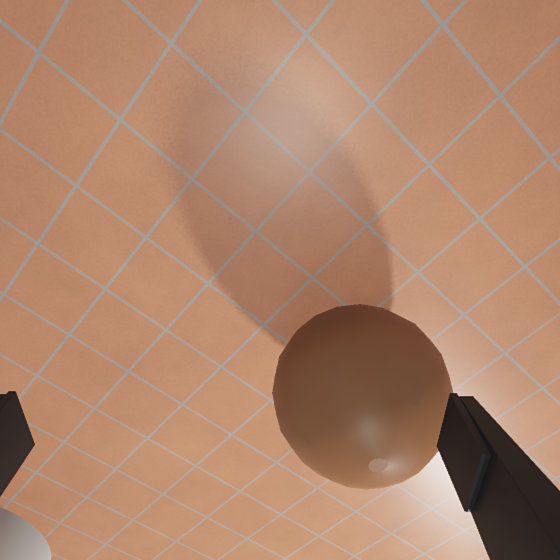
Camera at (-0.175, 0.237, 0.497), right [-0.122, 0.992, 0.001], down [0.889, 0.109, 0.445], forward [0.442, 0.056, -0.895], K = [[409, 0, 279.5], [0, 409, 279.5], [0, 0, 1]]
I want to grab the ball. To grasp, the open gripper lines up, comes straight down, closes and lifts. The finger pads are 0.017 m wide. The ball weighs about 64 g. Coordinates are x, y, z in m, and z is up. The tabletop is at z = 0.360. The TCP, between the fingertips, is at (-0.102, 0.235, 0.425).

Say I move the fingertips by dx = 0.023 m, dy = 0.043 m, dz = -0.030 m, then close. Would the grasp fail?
No.

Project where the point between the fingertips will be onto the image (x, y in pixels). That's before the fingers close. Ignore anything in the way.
(367, 413)

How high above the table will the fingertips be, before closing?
0.035 m

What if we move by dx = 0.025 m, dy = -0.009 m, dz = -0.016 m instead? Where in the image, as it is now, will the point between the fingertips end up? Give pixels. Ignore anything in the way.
(204, 438)

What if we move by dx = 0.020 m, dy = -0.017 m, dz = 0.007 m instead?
(156, 495)
